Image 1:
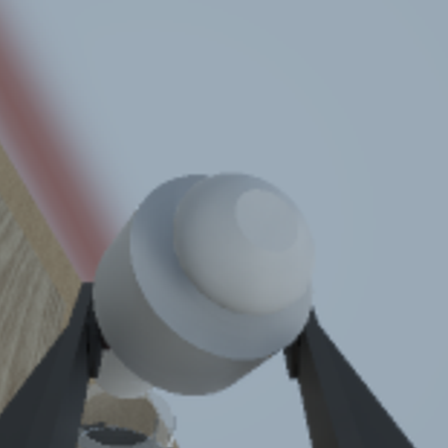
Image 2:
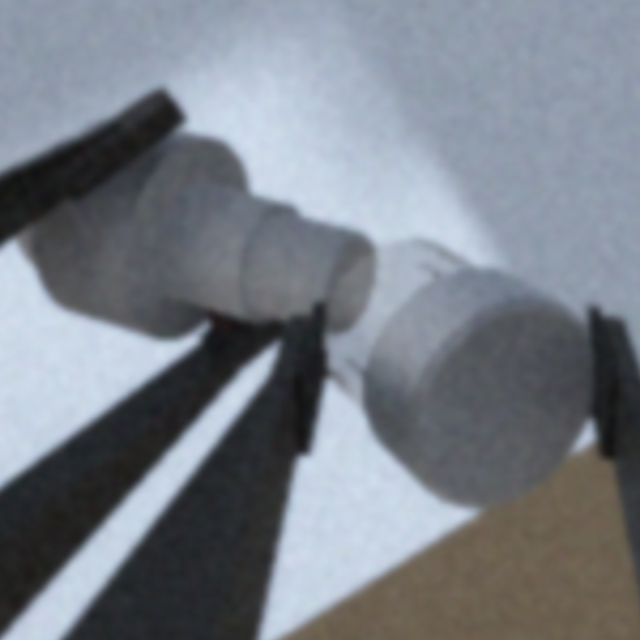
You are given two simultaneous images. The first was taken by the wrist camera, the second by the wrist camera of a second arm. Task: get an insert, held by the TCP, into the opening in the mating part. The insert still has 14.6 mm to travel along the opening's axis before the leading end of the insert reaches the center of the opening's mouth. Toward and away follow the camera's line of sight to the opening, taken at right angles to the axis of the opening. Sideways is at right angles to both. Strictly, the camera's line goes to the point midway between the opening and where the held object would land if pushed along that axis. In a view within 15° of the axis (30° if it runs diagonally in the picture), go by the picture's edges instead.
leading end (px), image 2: (351, 284)
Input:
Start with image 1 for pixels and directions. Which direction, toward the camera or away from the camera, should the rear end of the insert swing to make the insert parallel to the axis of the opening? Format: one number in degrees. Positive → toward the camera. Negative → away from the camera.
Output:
-27
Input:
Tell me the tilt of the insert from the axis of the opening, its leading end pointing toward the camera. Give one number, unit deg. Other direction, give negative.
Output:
-27
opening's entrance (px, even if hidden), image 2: (398, 322)
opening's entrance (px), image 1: (118, 417)
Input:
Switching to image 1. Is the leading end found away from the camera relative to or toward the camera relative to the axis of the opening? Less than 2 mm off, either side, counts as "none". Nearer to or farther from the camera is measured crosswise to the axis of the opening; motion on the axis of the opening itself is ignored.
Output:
none
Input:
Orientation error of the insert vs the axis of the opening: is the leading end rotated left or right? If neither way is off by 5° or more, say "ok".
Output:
left
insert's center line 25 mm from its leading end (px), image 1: (171, 314)
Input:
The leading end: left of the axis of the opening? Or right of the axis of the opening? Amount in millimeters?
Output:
0 mm
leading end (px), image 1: (122, 363)
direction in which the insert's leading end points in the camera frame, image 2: [0.88, 0.21, -0.43]
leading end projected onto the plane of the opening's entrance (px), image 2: (400, 322)
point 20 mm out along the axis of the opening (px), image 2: (333, 272)
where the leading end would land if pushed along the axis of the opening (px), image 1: (117, 416)
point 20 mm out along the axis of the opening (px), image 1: (125, 343)
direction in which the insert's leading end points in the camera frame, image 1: [-0.38, 0.48, 0.79]
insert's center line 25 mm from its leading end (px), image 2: (212, 245)
